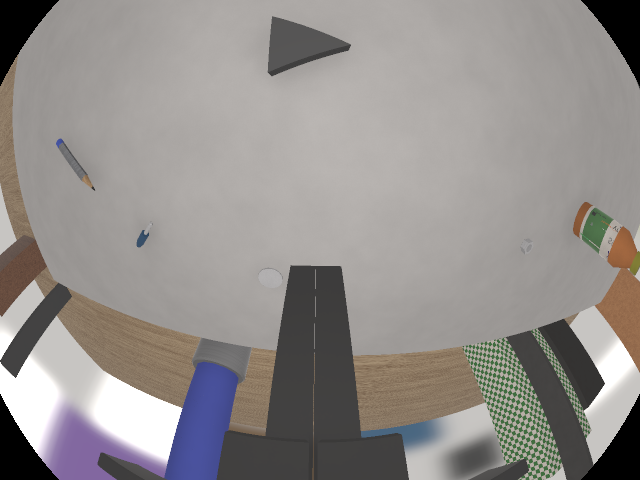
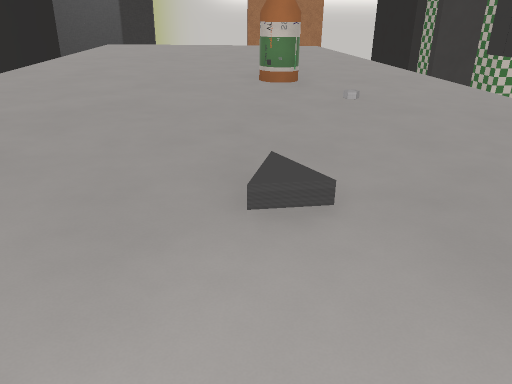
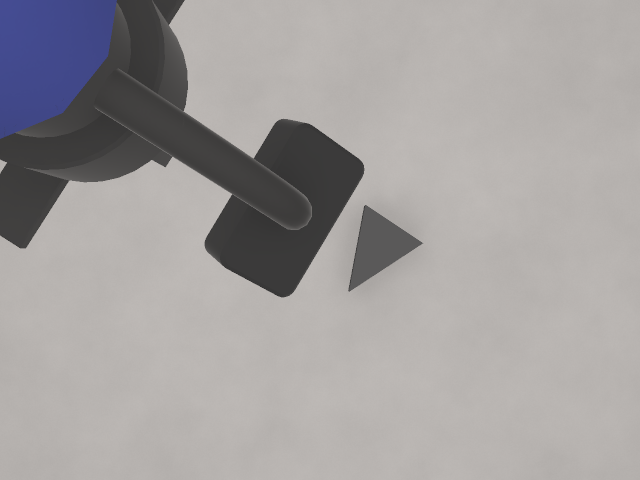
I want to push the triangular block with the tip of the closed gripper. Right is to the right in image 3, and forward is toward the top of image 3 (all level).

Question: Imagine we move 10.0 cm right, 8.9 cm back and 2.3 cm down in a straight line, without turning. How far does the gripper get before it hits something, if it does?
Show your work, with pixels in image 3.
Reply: Path of the gripper's tip: (161, 136) to (345, 299)
Height above the table: 6.6 cm to 4.3 cm
Nothing is in the way.
Answer: All the way
